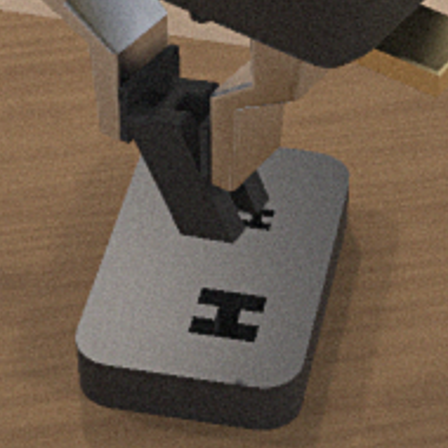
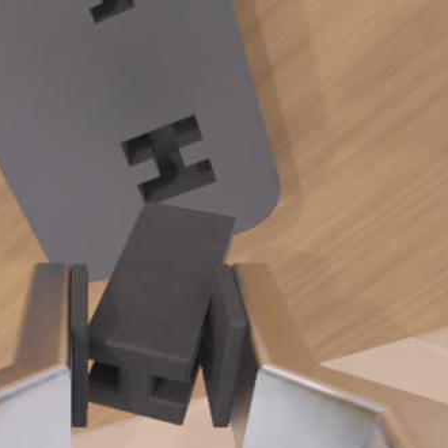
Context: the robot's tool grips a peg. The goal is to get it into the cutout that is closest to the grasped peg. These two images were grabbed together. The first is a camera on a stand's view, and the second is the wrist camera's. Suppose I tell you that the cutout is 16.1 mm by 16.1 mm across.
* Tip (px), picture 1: (226, 218)
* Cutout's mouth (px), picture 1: (228, 314)
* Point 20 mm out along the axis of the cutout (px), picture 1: (227, 251)
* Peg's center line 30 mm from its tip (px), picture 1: (176, 113)
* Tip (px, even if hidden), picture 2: (187, 242)
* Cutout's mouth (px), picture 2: (169, 162)
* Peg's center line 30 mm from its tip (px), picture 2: (141, 365)
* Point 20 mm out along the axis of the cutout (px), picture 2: (179, 209)
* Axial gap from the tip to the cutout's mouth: 30.7 mm
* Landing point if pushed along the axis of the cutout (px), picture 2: (170, 166)
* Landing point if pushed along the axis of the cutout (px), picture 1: (226, 317)
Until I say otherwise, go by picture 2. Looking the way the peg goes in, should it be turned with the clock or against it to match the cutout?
Against it
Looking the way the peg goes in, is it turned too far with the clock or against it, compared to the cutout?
With it
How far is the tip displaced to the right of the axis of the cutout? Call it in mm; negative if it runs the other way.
0.0
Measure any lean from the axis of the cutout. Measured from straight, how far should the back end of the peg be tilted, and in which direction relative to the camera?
3°, toward the camera
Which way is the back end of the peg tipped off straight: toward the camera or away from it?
The back end is tipped away from the camera.
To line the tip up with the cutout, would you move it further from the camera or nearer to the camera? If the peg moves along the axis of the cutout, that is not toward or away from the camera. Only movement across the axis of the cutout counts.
Nearer
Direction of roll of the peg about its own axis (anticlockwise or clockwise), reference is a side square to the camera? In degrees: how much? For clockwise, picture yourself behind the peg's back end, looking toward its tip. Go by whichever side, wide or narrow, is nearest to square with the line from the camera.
Anticlockwise, 11°
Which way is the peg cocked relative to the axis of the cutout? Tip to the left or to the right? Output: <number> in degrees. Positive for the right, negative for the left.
21
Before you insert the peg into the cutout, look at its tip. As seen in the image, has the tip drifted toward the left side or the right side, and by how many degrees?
The right side, 21 degrees
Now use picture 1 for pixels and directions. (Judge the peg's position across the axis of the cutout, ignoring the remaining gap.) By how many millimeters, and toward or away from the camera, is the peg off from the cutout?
0.8 mm toward the camera.
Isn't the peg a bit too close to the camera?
Yes
